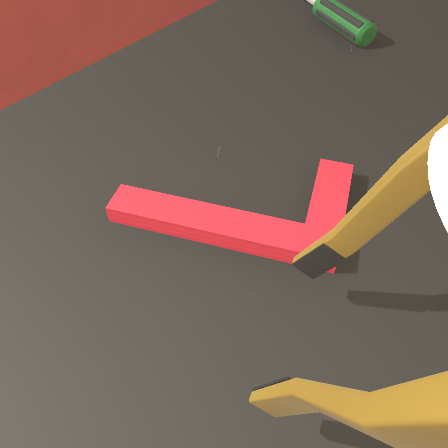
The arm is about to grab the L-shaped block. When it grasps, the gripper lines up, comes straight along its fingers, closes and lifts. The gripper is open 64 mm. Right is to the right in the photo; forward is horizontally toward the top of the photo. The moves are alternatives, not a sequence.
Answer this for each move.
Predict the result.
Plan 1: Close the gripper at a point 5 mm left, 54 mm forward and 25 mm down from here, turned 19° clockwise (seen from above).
A finger hits the L-shaped block on the way in.
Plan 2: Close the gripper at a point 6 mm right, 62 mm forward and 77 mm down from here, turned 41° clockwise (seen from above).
A finger hits the table on the way in.
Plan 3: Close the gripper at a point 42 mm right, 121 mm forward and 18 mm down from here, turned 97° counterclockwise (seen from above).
It's held firmly, and lifts cleanly.
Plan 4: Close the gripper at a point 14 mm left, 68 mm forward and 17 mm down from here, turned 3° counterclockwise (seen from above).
It's held firmly, and lifts cleanly.
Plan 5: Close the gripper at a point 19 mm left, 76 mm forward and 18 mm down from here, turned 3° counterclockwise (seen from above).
It's held firmly, and lifts cleanly.
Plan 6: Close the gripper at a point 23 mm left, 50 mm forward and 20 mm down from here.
A finger hits the L-shaped block on the way in.
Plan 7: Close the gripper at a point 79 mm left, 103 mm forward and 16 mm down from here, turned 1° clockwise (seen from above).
It's held firmly, and lifts cleanly.
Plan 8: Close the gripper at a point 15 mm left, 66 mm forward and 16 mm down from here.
It's held firmly, and lifts cleanly.
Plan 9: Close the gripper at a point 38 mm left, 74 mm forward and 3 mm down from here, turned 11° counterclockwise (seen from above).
The fingers miss it, and close on air.
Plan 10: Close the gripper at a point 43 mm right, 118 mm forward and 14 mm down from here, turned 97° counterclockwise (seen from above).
It's held firmly, and lifts cleanly.
